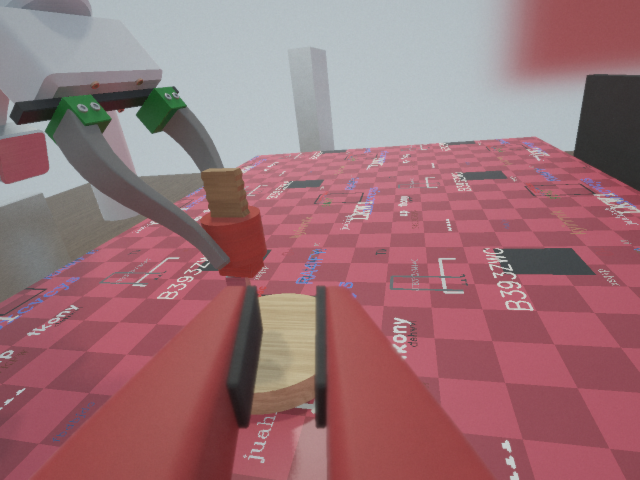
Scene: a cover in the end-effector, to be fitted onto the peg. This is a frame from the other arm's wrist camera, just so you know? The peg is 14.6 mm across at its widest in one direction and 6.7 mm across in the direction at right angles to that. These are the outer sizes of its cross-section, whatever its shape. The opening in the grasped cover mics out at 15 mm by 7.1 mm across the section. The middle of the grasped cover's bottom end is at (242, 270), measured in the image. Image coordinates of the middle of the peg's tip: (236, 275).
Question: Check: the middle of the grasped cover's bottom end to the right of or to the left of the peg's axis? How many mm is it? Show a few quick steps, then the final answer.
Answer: Lower end at (242, 270), peg at (236, 275)
Gap along the axis ≈ 3.7 mm
Pushed straight on, it lands at (243, 275)
Its miss has a component of 6.3 px to the right
Scale that way ≈ 1.49 px/mm
Offset = 6.3 / 1.49 = 4.2 mm
Final answer: right, 4.2 mm
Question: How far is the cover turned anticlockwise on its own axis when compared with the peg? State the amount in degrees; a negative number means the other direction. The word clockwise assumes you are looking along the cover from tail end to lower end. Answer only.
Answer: -6
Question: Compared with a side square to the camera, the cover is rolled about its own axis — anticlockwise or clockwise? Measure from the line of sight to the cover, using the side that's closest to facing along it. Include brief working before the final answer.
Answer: Across its lower end, its midline runs from (226, 269) to (259, 271)
Square to the camera, that would run from (223, 274) to (261, 266)
So it's rolled about 35° clockwise
Final answer: clockwise
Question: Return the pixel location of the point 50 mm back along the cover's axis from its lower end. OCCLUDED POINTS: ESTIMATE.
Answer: (227, 200)
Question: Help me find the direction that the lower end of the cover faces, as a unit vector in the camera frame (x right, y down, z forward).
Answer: [0.11, 0.91, 0.40]
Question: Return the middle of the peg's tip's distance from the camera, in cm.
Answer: 26.2 cm
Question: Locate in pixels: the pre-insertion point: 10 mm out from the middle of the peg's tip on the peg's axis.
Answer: (234, 262)
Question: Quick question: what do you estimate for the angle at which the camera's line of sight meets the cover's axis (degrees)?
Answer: 64°
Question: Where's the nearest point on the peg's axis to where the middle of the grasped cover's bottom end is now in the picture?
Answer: (235, 270)
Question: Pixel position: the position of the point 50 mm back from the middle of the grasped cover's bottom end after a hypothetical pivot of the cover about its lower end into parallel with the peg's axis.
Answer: (227, 200)
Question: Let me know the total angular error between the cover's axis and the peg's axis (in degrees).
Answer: 0°
